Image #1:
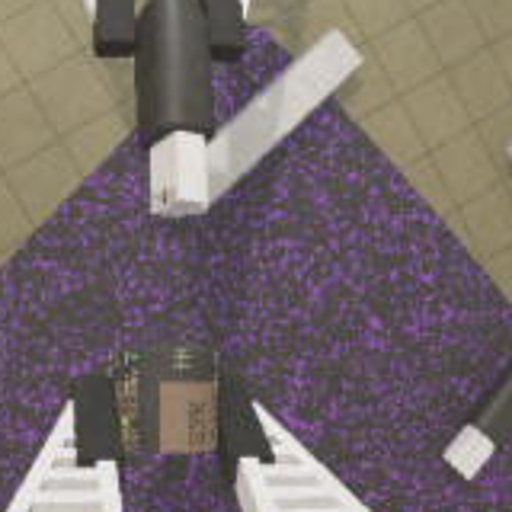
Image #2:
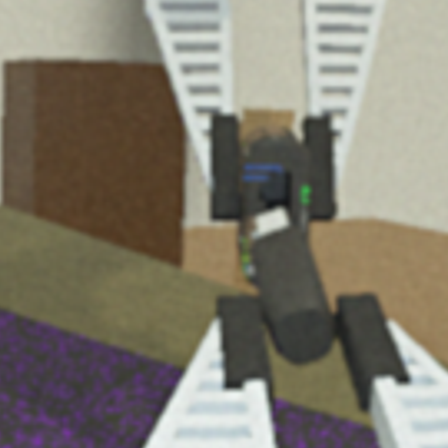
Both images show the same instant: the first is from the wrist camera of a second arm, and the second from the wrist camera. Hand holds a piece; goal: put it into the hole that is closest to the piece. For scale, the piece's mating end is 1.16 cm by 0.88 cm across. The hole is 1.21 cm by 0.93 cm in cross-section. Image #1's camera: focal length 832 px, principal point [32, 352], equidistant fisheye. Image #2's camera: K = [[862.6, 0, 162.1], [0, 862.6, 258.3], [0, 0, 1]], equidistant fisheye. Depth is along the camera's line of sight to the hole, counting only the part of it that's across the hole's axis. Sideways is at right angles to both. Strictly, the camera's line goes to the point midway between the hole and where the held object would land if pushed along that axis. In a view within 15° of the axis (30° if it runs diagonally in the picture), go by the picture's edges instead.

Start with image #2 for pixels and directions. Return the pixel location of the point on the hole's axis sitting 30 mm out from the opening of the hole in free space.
[294, 225]
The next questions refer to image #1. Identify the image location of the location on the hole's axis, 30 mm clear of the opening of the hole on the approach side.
[161, 198]
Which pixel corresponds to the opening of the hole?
[163, 346]
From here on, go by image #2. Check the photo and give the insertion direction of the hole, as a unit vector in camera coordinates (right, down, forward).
[0.01, -0.34, 0.94]
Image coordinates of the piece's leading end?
[276, 233]
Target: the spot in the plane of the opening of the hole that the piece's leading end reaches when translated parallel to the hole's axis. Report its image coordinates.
[264, 201]
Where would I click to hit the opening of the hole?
[279, 192]
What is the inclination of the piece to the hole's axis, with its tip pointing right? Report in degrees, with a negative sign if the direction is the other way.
+3
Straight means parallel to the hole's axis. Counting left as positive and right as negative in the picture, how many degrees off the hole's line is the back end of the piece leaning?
3°
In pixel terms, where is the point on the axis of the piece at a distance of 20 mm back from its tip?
[286, 270]
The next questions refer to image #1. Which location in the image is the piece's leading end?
[179, 208]
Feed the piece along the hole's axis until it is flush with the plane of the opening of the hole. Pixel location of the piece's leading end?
[180, 346]
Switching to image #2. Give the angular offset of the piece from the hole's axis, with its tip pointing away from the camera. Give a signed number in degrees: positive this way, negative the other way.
-6
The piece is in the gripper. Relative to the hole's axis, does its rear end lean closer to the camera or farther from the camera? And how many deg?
6° farther
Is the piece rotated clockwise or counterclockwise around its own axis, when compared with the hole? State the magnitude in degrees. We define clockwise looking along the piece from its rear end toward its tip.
21° counterclockwise
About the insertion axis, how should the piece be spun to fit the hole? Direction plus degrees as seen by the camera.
CW 21°
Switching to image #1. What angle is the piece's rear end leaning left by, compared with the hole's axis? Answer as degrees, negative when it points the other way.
+1
